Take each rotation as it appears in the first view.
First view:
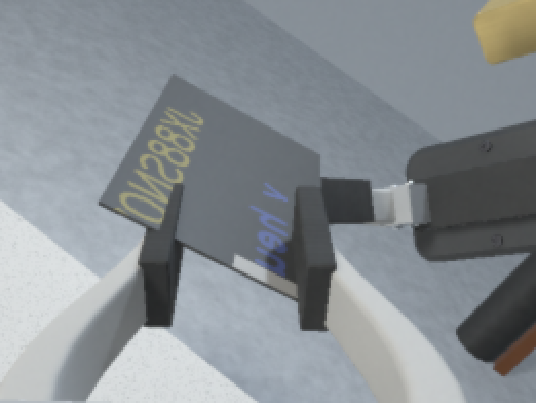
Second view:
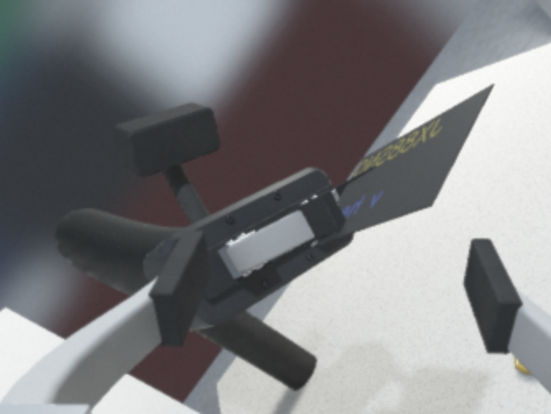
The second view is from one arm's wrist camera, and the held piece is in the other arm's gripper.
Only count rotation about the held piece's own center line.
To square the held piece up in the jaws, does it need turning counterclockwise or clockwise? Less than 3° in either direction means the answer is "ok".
counterclockwise
